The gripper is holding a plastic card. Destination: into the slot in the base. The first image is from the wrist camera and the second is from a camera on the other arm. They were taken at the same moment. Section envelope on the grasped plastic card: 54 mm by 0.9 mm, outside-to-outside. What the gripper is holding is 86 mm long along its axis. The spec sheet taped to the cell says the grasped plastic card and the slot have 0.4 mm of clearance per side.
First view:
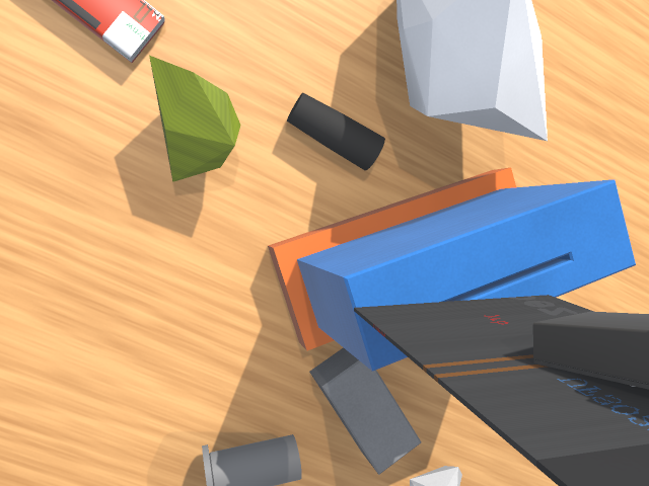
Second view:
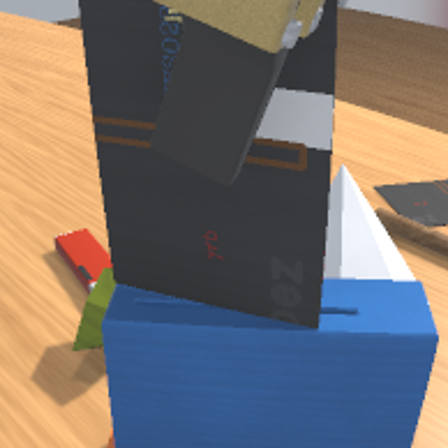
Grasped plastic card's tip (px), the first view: (455, 302)
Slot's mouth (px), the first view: (482, 291)
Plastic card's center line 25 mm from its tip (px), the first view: (509, 330)
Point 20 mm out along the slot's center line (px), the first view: (527, 302)
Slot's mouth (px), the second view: (245, 307)
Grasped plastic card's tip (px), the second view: (211, 304)
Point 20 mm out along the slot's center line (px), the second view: (247, 235)
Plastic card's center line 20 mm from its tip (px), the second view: (209, 237)
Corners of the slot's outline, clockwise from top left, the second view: (138, 299), (353, 309), (354, 313), (136, 303)
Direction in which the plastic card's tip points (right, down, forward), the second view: [0.06, 0.85, 0.52]
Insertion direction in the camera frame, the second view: [0.03, 0.89, 0.45]
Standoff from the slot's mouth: 0.2 mm
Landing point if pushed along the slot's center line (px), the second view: (211, 305)
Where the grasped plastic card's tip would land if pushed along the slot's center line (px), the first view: (454, 302)
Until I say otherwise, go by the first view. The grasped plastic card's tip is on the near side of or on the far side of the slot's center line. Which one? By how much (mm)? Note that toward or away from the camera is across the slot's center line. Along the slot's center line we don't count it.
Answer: 6.8 mm to the near side
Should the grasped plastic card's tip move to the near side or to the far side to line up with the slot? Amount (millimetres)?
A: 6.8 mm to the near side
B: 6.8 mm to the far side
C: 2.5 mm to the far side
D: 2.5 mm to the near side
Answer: B
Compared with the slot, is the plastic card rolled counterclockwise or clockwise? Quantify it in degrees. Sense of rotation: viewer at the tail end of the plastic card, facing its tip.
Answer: 16° clockwise
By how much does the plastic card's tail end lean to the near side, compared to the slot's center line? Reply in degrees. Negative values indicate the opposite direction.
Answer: -2
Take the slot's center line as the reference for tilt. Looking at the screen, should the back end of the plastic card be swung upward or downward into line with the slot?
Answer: upward
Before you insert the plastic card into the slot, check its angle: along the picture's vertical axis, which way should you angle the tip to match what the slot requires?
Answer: Down
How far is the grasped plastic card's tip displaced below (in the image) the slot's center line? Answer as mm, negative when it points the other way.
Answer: +4.7
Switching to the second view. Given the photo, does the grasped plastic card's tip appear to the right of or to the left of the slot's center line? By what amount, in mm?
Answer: 8.2 mm left
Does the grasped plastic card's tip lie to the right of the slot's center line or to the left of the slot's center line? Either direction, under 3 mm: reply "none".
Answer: Left
